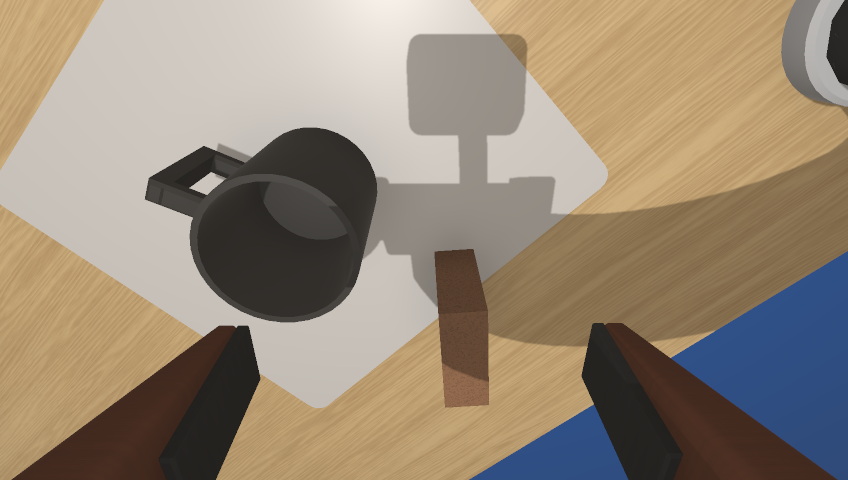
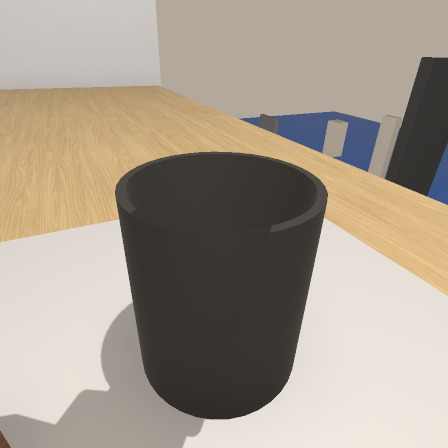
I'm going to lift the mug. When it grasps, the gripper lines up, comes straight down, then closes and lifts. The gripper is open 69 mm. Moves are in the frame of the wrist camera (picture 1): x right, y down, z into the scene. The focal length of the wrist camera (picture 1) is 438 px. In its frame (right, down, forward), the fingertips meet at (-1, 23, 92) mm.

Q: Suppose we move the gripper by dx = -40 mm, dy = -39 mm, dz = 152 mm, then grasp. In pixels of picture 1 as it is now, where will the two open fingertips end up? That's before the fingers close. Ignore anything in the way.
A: (288, 211) and (412, 211)

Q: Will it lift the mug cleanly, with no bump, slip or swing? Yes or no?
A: Yes
